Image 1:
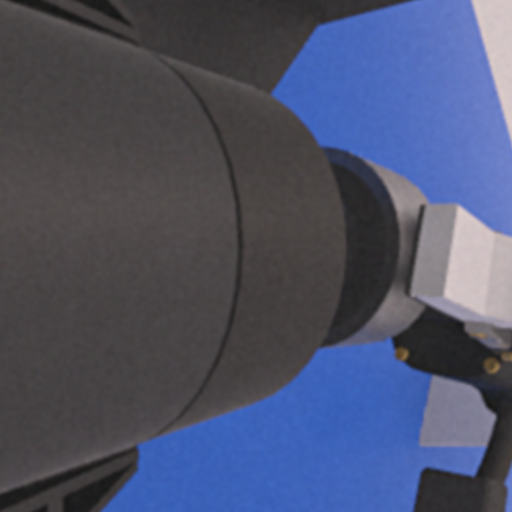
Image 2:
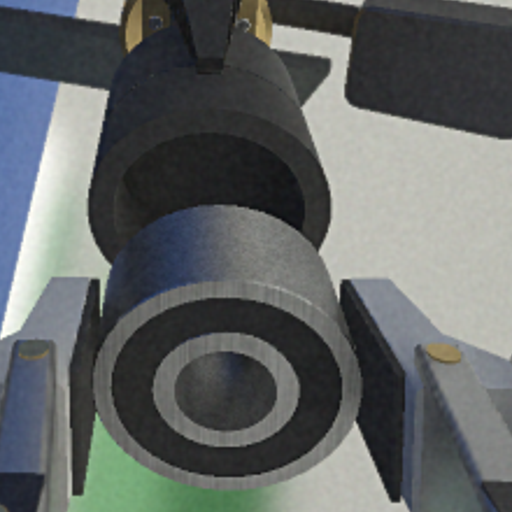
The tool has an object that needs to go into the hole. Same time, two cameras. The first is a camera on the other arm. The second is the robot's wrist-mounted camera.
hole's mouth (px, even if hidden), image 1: (209,245)
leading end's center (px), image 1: (310,246)
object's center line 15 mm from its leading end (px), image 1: (347,252)
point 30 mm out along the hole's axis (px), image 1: (313,245)
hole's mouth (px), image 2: (207,214)
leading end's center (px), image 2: (218,304)
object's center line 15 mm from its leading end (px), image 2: (222,362)
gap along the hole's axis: 28.0 mm
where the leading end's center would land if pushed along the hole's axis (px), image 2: (211,214)
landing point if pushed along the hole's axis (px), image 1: (213,246)

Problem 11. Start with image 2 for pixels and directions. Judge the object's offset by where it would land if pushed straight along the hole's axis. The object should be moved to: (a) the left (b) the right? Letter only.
a

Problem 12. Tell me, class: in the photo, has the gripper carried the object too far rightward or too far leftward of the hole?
It has carried it too far rightward.

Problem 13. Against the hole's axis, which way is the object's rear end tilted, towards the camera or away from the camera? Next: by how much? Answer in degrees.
5.9 deg towards

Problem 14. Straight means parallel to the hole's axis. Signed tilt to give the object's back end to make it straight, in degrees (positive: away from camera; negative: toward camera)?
+5.9°
